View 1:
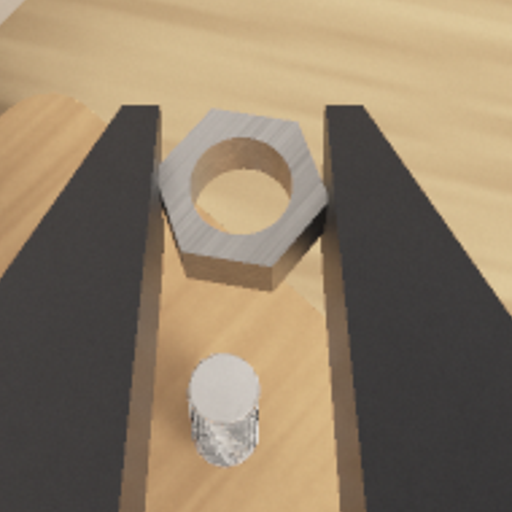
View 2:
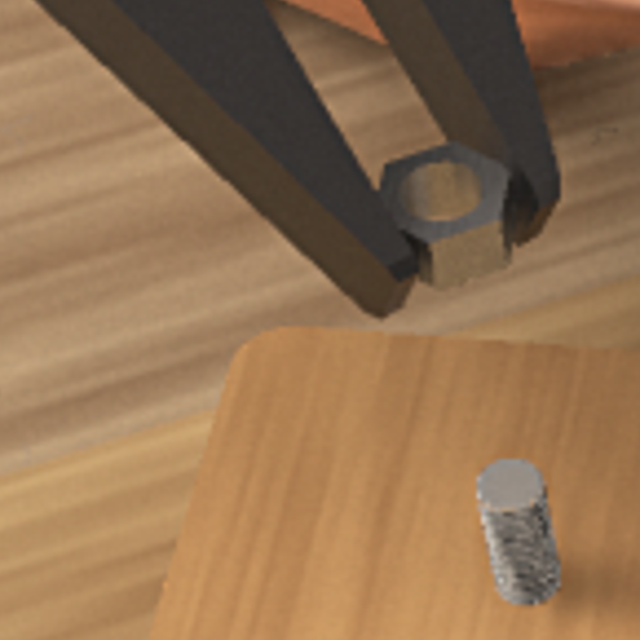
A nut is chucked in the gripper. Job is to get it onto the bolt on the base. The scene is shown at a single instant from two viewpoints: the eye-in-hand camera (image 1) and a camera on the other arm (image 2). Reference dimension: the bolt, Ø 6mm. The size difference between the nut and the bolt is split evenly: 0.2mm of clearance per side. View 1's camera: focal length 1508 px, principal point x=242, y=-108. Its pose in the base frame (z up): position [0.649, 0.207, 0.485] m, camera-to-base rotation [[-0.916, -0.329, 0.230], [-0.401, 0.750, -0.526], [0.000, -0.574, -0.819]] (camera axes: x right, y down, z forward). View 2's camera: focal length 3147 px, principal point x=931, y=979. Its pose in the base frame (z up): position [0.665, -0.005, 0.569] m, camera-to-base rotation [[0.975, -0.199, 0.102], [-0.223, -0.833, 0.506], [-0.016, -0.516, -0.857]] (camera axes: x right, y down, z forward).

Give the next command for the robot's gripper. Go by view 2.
Tilt the nut's tail end 2° toward the viewer, pivoting on its bottom. Shift the nut 0.8 mm to the right and 2.2 mm away from the viewer. Then guide it straight on.
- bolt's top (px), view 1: x=223, y=387
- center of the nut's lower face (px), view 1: x=243, y=215
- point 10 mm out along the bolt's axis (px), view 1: x=222, y=347
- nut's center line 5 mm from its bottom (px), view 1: x=241, y=185
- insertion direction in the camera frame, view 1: [0.00, 0.57, 0.82]
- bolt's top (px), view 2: x=509, y=483
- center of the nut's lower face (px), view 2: x=451, y=242
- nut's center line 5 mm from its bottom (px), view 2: x=441, y=192
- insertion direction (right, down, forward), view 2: [0.02, 0.52, 0.86]
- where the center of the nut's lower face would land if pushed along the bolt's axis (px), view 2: x=504, y=504
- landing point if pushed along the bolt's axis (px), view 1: x=243, y=366
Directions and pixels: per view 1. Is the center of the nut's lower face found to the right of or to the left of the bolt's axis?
right
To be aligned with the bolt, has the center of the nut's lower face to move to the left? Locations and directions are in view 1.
yes
